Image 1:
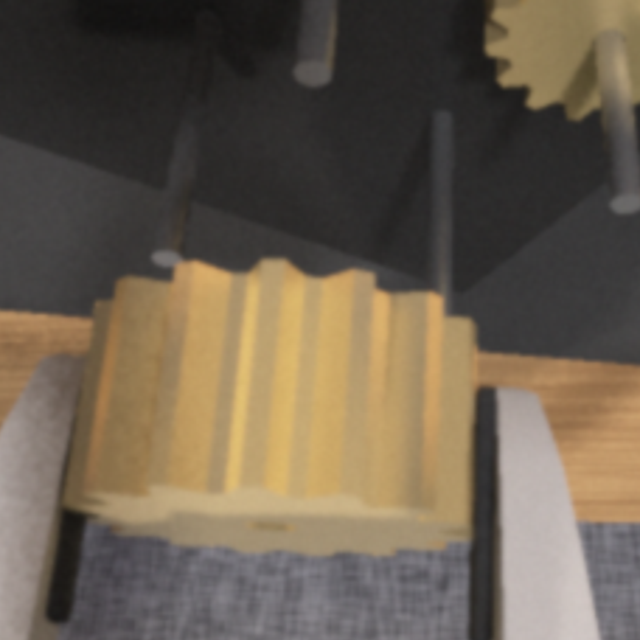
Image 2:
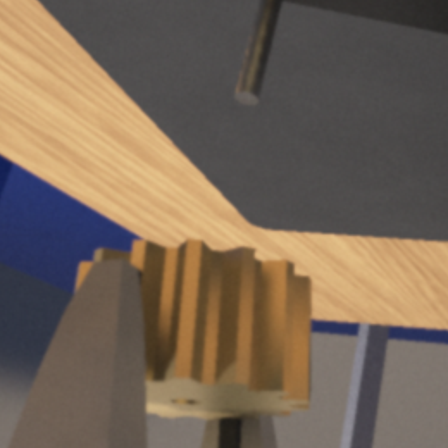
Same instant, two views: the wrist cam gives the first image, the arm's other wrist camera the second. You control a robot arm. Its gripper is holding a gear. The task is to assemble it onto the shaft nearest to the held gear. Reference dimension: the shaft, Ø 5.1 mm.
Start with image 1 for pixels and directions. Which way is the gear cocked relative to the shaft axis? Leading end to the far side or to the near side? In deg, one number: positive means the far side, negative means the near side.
-10

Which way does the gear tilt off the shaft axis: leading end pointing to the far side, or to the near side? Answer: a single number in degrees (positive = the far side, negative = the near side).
-10

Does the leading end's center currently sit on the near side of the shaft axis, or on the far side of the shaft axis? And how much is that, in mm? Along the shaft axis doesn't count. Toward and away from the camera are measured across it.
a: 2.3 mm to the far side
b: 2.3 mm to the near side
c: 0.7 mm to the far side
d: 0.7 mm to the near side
d

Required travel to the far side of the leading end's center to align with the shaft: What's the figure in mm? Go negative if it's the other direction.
0.7
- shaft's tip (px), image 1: (312, 73)
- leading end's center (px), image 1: (289, 332)
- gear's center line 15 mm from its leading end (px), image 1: (277, 463)
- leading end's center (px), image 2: (196, 283)
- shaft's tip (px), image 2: (246, 98)
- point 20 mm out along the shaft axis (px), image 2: (224, 185)
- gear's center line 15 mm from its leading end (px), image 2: (190, 363)
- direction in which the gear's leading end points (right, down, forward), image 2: [0.04, -0.91, 0.41]
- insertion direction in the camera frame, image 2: [0.21, -0.92, 0.34]
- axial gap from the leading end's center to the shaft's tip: 40.3 mm
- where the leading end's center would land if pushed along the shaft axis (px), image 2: (243, 97)
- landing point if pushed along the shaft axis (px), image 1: (315, 70)

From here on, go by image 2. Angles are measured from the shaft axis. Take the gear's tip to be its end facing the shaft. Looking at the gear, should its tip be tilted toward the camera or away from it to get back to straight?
toward

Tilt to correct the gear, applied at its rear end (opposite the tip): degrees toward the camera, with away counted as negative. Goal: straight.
-5°
